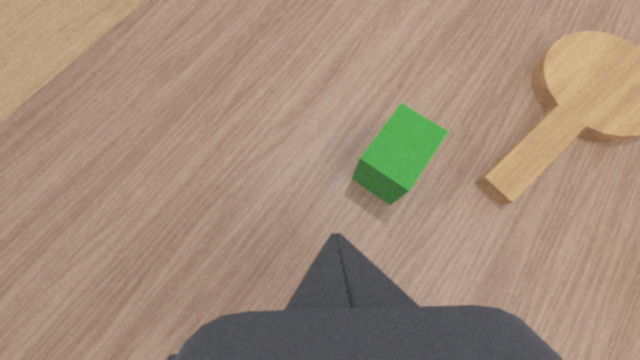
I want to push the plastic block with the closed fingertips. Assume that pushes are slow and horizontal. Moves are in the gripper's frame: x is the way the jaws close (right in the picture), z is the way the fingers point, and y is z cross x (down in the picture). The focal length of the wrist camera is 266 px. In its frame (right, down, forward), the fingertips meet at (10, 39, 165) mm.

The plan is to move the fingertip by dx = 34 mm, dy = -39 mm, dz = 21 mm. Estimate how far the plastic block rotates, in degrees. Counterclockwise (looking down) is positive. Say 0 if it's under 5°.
0

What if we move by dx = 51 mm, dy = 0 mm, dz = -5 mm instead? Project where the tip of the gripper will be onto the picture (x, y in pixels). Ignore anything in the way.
(421, 243)

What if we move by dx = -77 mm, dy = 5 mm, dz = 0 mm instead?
(211, 252)

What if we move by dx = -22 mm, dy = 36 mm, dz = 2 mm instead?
(301, 294)
